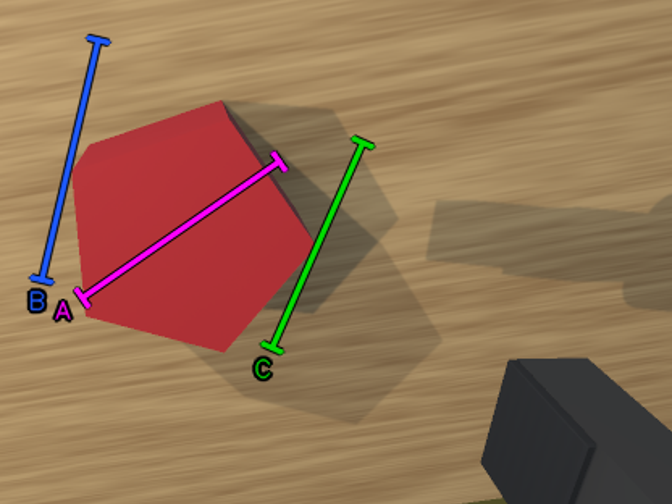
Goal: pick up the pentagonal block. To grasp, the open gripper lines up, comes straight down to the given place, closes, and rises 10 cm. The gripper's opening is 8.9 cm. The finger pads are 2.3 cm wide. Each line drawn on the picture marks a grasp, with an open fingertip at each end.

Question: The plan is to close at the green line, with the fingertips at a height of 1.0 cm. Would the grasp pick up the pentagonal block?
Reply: No.
